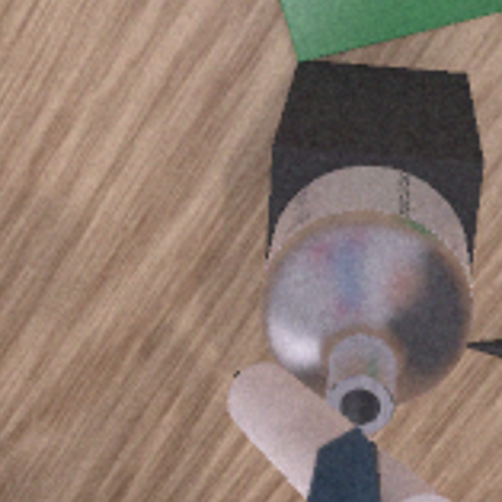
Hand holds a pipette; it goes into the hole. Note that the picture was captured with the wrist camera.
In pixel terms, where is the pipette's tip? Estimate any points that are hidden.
(237, 375)
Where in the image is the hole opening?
(360, 406)
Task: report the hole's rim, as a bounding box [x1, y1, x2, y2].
[339, 388, 380, 424]
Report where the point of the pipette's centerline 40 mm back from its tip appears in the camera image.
(299, 432)
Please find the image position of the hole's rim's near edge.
(363, 389)
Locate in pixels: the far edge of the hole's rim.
(356, 424)
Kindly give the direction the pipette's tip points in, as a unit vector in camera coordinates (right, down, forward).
[-0.35, -0.04, 0.94]
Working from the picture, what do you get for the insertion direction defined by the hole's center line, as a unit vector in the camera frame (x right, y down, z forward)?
[0.06, -0.33, 0.94]
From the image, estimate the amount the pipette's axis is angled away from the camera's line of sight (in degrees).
22°
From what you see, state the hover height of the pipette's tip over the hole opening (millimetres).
2 mm
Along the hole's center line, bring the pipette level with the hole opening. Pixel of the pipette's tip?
(238, 371)
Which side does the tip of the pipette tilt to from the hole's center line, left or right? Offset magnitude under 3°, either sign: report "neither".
Left
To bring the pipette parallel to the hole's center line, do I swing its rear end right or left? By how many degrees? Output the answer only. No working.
Left, 21°
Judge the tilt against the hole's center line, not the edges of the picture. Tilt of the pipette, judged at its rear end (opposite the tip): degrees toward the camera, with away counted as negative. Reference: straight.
20°
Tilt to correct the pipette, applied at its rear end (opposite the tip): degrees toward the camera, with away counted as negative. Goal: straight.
-20°
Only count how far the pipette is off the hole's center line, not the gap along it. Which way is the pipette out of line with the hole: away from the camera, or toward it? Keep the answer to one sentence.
It is out of line toward the camera.
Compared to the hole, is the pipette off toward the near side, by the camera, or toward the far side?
Toward the near side, 4 mm.
